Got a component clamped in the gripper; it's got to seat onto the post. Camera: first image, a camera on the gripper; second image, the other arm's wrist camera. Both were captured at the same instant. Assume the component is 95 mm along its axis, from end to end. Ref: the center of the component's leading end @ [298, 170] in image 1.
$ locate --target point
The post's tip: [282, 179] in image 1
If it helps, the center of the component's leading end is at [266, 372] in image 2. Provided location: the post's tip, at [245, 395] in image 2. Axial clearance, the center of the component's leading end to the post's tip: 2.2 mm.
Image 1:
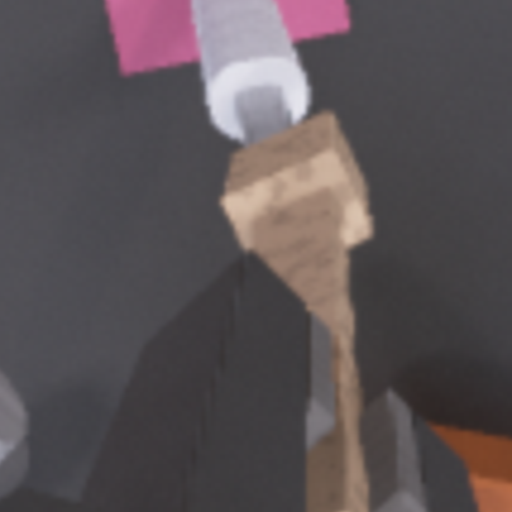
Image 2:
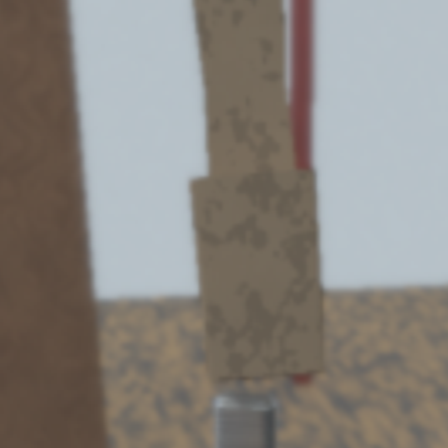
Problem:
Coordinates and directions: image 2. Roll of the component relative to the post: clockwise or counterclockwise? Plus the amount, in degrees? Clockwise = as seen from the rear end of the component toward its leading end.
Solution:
14 degrees counterclockwise
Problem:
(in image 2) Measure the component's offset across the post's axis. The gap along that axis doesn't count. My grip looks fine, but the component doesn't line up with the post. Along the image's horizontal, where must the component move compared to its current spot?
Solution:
To the left of it.
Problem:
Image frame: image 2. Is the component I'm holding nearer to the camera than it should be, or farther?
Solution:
It's farther than it should be.
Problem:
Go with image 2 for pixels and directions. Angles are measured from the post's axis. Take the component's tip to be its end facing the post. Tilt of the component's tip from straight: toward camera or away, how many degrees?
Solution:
Toward, 9°
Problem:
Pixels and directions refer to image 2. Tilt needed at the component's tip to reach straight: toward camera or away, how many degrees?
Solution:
Away, 9°
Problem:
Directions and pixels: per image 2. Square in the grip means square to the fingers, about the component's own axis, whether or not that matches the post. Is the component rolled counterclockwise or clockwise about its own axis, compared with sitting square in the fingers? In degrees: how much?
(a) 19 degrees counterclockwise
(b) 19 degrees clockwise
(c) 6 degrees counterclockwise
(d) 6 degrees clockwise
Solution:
b
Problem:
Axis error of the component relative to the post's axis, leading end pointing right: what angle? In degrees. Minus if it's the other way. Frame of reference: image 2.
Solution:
4
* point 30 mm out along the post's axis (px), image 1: [310, 282]
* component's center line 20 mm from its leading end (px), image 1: [297, 214]
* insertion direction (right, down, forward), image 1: [-0.12, -0.31, 0.94]
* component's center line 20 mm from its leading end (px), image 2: [252, 184]
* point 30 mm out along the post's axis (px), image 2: [238, 106]
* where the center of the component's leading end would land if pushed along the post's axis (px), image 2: [266, 392]
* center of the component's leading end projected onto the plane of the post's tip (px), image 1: [296, 163]
